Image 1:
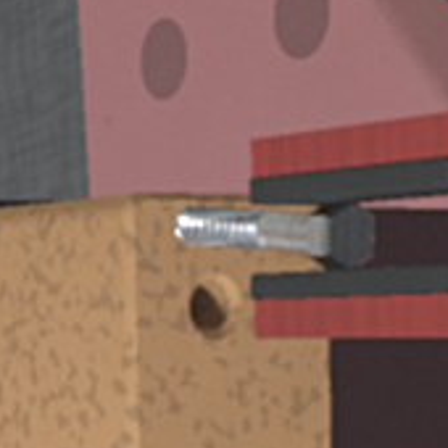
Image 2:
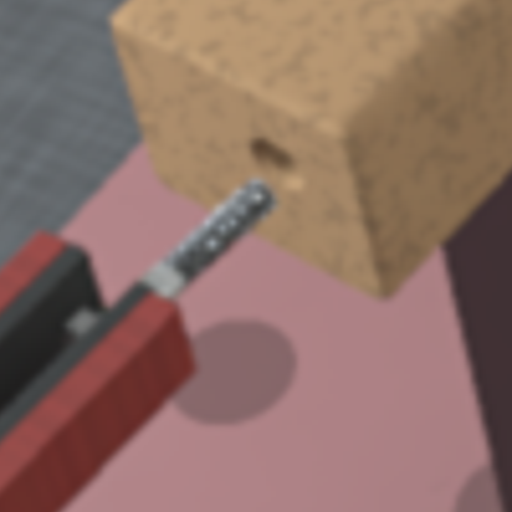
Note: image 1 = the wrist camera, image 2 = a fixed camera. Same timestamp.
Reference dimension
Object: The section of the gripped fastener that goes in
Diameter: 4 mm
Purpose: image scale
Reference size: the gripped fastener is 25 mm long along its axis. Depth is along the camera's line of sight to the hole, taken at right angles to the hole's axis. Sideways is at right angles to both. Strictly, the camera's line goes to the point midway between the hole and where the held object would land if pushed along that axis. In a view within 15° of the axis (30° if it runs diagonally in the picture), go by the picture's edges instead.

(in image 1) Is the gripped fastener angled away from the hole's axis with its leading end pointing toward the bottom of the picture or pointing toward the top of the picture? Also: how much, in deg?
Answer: Up, 5.5 degrees

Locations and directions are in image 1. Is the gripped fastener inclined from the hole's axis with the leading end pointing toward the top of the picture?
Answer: Yes

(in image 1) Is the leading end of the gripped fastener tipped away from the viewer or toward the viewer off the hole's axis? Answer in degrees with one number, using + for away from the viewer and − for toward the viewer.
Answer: -1.2

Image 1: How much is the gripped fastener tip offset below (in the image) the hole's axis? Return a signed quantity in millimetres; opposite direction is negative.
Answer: -8.7

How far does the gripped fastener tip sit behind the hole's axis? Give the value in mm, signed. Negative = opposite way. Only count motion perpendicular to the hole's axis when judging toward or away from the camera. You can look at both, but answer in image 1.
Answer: -9.1
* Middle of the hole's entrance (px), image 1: (215, 306)
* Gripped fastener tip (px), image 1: (190, 224)
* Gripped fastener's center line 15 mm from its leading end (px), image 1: (284, 231)
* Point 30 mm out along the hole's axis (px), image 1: (399, 301)
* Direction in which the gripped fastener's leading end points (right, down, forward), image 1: [-0.60, -0.11, 0.79]
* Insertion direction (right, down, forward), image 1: [-0.58, -0.02, 0.81]
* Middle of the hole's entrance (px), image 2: (277, 164)
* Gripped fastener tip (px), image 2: (265, 192)
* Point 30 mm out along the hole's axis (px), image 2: (81, 362)
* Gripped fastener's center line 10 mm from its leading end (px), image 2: (193, 257)
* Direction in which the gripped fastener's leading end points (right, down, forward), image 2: [0.65, -0.55, 0.53]
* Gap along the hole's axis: 8.8 mm
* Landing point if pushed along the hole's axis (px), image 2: (321, 135)
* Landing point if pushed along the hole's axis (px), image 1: (141, 228)

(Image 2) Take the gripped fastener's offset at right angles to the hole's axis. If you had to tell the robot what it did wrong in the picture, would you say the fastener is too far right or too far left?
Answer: I'd say it's too far right.

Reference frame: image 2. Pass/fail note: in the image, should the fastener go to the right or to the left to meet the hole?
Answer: To the left
